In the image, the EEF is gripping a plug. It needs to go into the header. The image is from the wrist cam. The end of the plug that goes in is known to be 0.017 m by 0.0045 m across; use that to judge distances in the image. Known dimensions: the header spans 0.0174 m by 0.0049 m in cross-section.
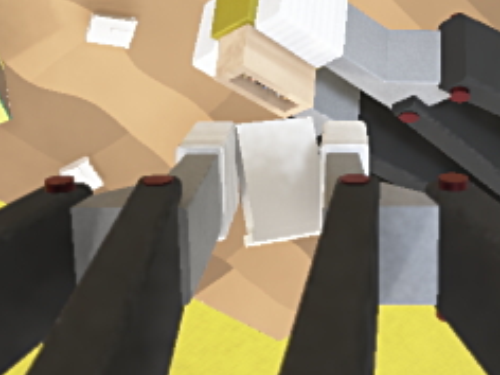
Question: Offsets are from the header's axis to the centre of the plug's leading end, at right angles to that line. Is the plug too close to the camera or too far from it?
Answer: Too close
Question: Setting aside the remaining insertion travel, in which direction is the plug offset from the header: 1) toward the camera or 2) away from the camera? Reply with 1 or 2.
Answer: 1
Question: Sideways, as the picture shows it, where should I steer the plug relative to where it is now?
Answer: Further left
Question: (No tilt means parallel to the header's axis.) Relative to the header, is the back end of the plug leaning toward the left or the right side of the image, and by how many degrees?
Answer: Toward the right side, 15 degrees
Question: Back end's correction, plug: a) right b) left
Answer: b
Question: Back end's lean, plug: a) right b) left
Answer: a
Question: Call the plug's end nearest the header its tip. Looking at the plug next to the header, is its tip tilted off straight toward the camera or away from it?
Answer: Its tip is tilted off toward the camera.
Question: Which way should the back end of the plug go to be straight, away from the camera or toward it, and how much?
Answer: Toward the camera, 15 degrees.
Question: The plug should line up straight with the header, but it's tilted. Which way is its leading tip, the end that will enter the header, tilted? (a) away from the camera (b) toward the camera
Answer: b
